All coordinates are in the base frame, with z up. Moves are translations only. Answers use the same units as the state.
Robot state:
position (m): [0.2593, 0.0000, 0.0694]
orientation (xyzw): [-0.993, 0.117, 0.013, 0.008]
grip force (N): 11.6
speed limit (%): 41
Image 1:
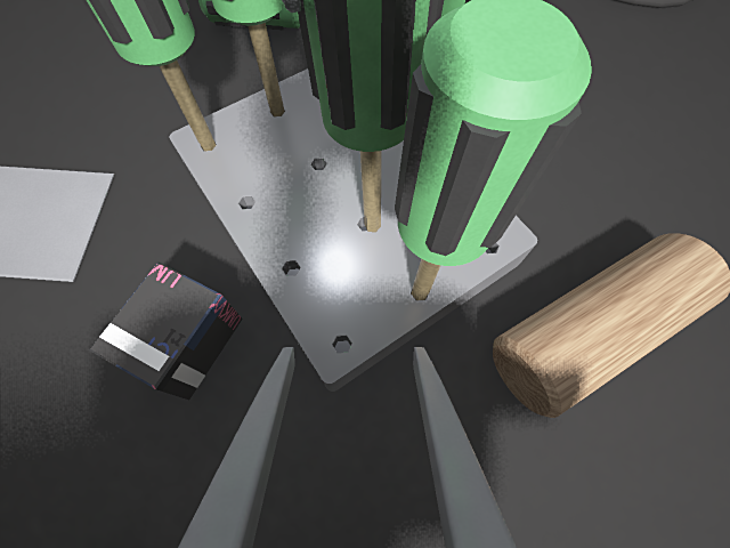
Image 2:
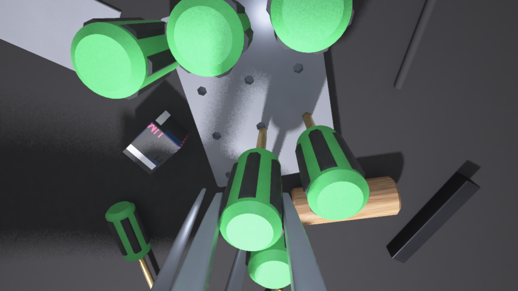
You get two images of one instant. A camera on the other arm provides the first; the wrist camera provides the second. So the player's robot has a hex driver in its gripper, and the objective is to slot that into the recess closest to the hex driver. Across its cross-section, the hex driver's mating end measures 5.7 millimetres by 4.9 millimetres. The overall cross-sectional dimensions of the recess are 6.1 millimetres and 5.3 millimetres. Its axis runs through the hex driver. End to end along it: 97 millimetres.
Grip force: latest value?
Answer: 11.6 N
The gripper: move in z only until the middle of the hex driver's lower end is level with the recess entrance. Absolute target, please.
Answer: [0.2593, 0.0000, 0.0680]
